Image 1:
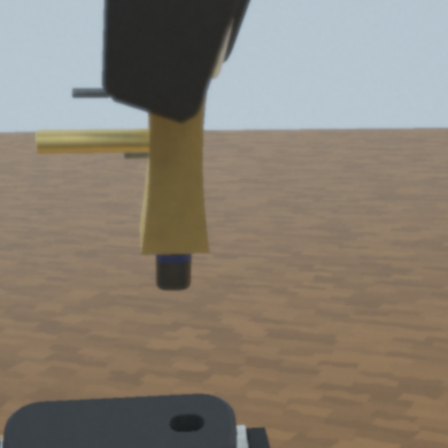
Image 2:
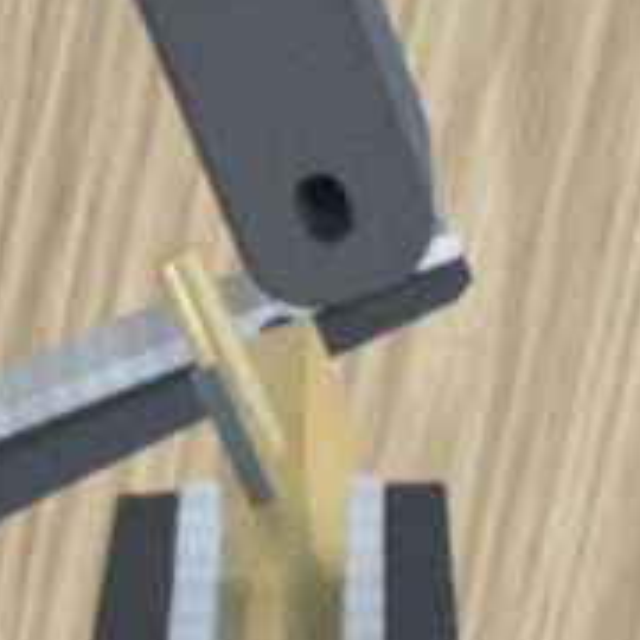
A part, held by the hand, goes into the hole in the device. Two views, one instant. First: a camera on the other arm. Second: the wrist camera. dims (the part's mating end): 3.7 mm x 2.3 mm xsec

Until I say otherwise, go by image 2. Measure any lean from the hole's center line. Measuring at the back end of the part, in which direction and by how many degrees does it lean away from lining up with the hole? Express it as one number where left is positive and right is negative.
-2°
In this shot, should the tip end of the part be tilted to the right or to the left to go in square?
It should be tilted to the right.
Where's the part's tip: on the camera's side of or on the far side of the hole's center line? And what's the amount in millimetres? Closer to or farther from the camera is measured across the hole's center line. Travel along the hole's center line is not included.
0 mm
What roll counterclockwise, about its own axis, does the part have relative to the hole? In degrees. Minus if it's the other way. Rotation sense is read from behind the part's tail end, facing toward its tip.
+1
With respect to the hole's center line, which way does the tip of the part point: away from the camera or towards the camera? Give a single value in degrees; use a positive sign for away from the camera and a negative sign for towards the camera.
-2
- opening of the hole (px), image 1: (186, 422)
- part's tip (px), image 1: (173, 284)
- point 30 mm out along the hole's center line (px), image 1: (180, 212)
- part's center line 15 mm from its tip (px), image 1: (174, 157)
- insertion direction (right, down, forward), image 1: [0.01, 0.76, 0.65]
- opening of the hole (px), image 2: (324, 209)
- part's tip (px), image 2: (288, 346)
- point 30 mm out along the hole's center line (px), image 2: (312, 422)
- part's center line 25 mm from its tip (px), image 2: (287, 590)
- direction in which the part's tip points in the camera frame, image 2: [-0.11, -0.36, 0.93]
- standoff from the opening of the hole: 22 mm
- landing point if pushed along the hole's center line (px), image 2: (300, 200)
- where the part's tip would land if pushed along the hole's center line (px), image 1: (179, 429)
